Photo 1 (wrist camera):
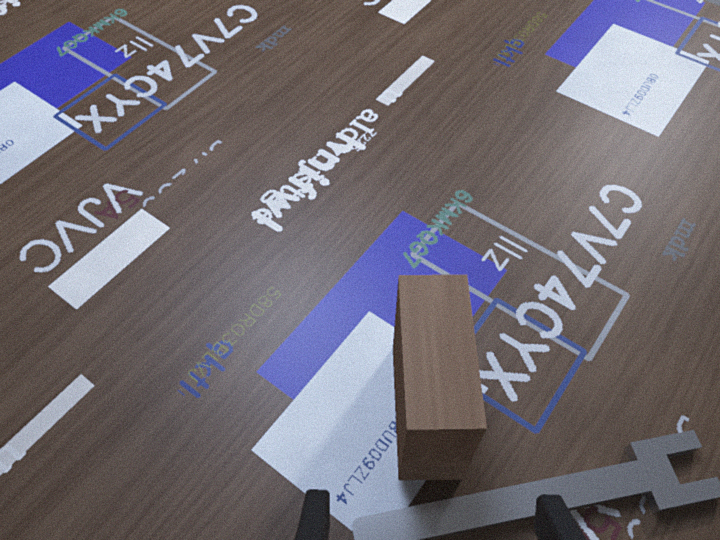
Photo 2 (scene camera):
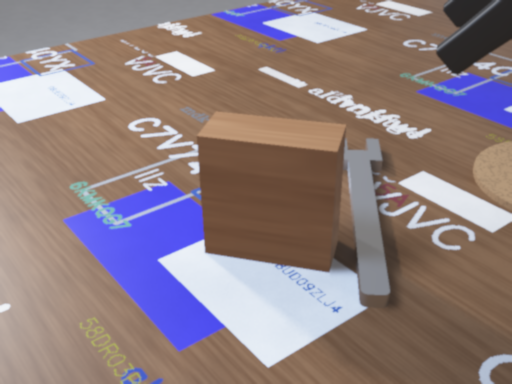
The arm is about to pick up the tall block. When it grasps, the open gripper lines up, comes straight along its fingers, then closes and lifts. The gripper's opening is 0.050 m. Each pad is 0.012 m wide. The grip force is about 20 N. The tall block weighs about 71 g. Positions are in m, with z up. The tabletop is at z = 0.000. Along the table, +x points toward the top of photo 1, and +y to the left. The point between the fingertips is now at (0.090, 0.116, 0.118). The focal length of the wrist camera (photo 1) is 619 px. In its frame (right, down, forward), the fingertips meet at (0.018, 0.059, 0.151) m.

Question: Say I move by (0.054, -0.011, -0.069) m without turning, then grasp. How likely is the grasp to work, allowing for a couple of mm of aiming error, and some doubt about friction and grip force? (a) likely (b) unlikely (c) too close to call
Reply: a
